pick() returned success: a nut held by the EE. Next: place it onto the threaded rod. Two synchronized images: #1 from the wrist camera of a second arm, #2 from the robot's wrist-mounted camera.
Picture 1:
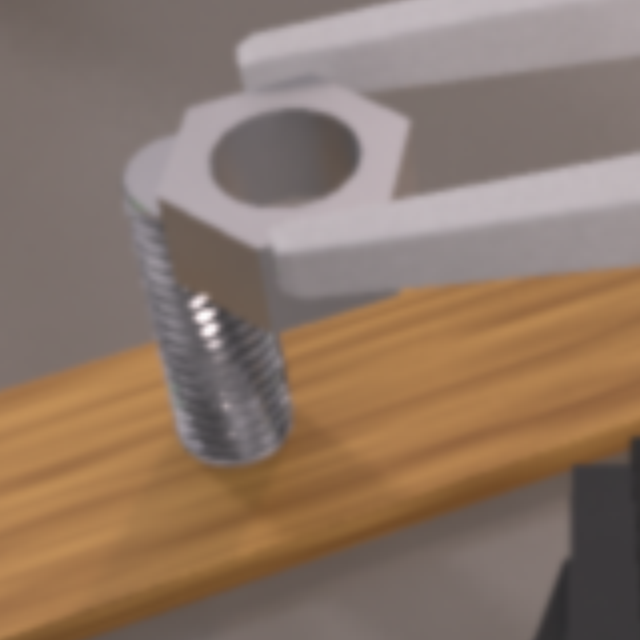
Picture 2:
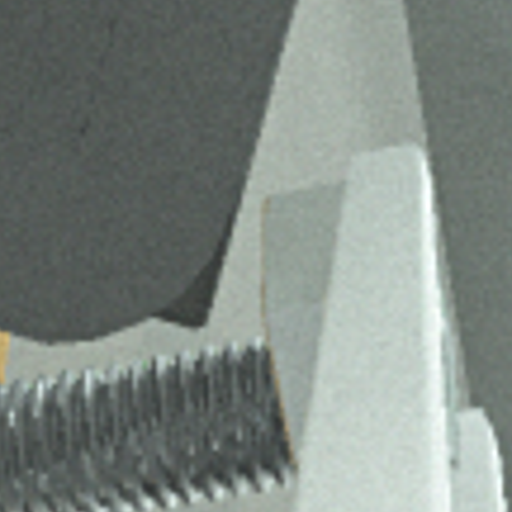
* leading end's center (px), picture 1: [299, 246]
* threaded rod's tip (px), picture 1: [185, 172]
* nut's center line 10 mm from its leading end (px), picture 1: [285, 159]
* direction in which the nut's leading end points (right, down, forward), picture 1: [0.03, 0.70, 0.71]
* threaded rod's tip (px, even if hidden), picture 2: [334, 401]
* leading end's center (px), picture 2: [293, 343]
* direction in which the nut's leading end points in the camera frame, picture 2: [-0.98, 0.19, 0.08]
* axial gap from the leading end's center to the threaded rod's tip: 0.2 mm
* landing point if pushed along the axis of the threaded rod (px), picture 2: [291, 343]
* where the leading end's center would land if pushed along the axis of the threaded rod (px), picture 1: [299, 247]

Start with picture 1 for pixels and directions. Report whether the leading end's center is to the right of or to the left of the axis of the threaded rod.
right

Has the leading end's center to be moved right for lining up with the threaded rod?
no

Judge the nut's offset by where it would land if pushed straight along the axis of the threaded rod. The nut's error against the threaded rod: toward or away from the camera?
Toward

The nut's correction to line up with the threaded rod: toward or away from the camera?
Away

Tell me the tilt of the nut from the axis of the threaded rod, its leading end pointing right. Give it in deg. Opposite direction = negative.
0
